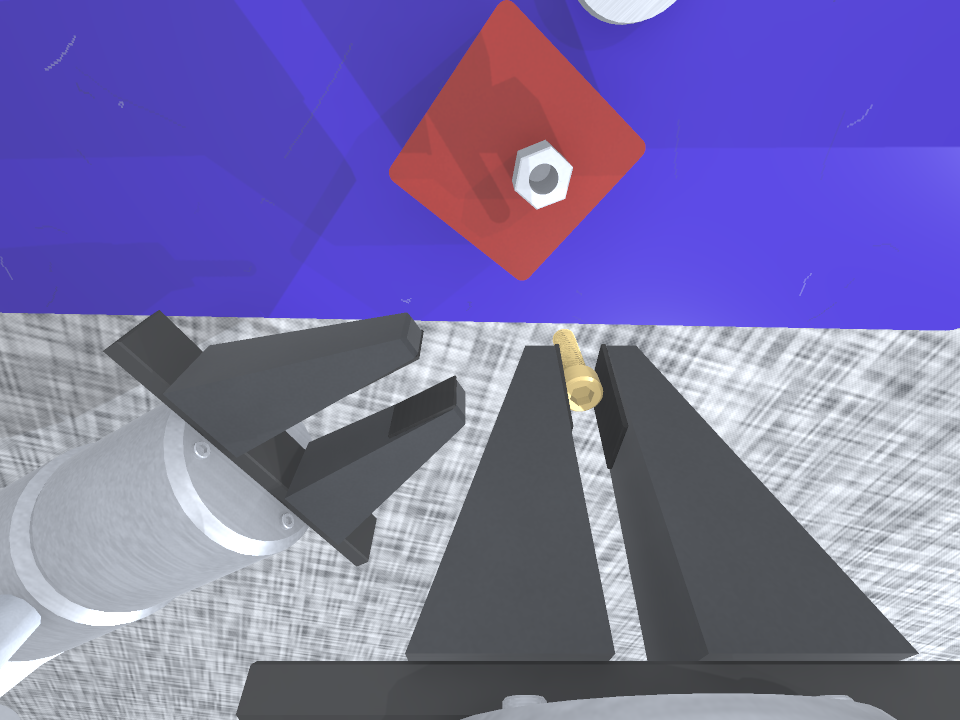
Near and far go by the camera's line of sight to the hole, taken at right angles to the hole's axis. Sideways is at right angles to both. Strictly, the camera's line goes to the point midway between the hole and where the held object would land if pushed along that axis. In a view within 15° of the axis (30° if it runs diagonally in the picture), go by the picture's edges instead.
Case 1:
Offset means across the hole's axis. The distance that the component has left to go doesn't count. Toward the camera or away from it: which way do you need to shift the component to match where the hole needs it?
Toward

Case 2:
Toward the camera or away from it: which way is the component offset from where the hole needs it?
Away

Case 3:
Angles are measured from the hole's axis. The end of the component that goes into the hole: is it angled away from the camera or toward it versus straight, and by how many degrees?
Away from the camera, 2°

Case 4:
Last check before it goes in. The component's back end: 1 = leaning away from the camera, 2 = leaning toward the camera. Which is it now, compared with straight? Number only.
2

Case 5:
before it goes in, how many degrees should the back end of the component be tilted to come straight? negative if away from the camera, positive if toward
-2°
